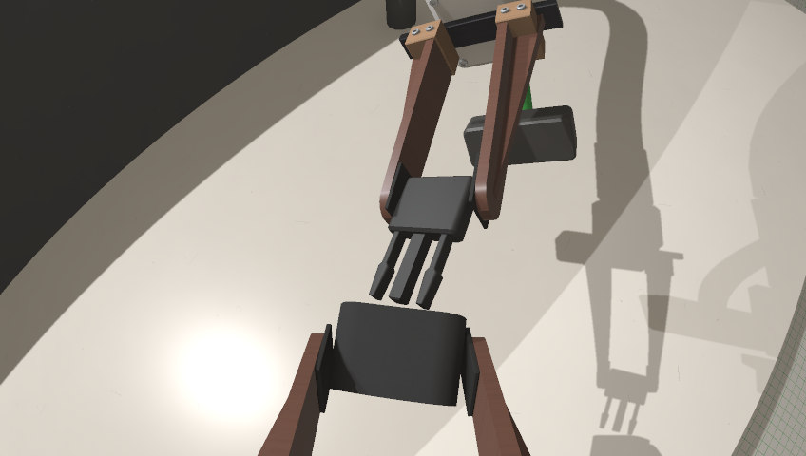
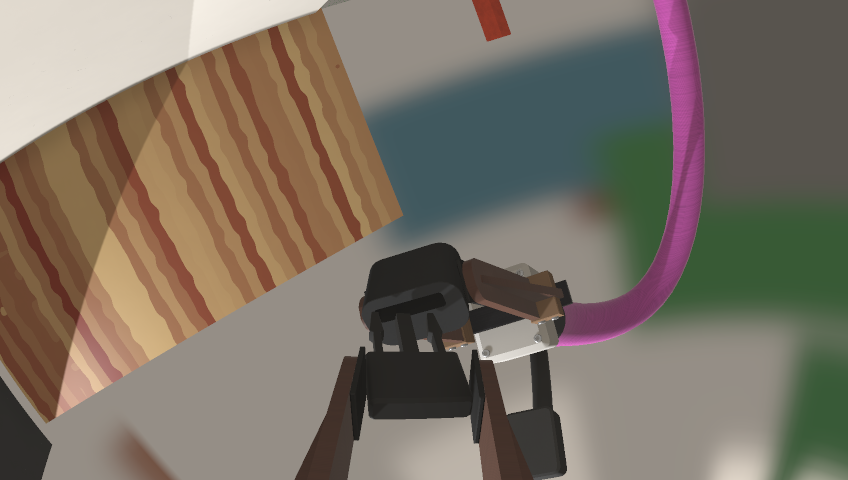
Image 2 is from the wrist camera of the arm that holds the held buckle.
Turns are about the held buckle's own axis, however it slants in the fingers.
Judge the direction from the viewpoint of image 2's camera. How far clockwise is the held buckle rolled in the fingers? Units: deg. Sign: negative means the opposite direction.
5
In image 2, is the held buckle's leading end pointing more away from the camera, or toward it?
Away
